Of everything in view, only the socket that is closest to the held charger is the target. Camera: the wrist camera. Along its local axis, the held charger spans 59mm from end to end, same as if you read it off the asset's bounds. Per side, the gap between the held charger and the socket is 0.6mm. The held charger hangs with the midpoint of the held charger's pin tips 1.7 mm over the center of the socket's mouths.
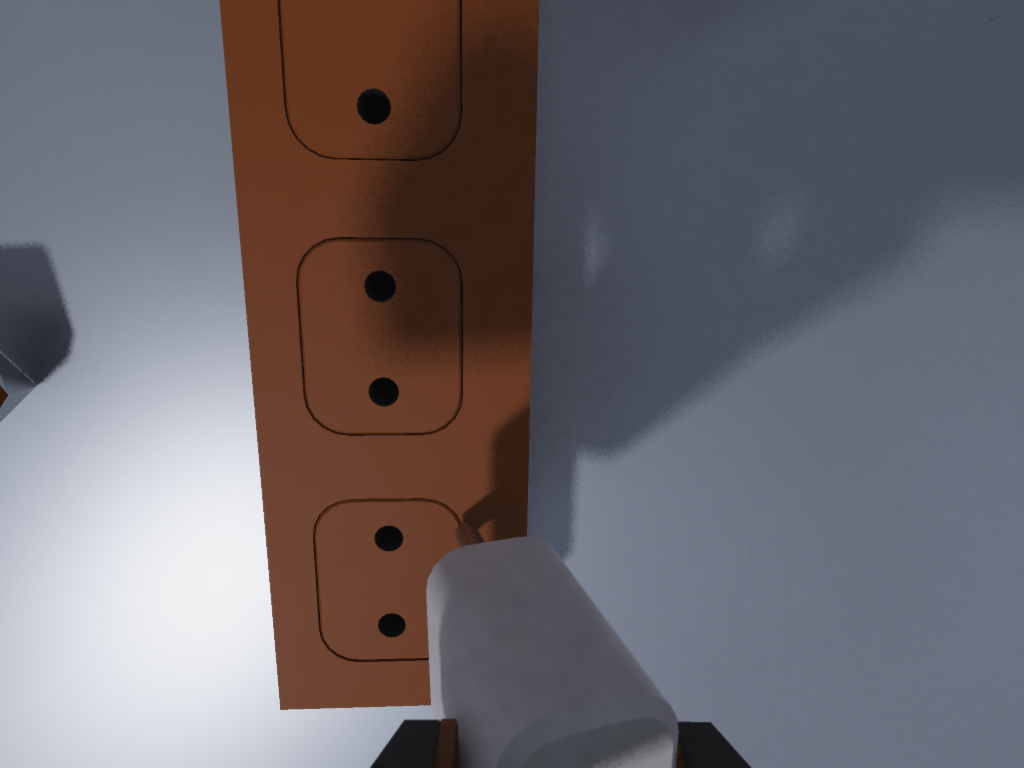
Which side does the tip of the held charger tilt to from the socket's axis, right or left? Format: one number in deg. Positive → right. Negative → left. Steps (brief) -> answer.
Tip at x=466, y=575
30 mm back along its center line: x=514, y=678
If it were straight, that would be at x=466, y=681
The difference has a component of 48.8 px right
At about 6.55 px/mm, that's 48.8 / 6.55 = 7.5 mm
Its back end leans asin(7.5 / 30) = 14° that way, so its tip points left
Final answer: -14

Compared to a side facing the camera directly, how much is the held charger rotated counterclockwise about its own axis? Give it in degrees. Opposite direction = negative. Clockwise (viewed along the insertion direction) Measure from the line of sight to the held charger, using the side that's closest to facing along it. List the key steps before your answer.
Across its tip, its midline runs from x=456, y=577 to x=477, y=574
Square to the camera, that would run from x=456, y=580 to x=476, y=570
So it's rolled about 21° clockwise
Final answer: -21

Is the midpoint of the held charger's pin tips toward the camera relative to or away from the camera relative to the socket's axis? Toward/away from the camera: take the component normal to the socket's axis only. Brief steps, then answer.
Tip at x=466, y=575, socket at x=390, y=582
Gap along the axis ≈ 1.7 mm
Pushed straight in, it lands at x=466, y=571
Its miss has a component of 17.5 px toward the camera
Scale that way ≈ 4.58 px/mm
Offset = 17.5 / 4.58 = 3.8 mm
Final answer: Toward

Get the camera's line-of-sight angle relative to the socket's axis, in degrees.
32°

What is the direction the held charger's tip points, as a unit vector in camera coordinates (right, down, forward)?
[-0.31, -0.26, 0.91]
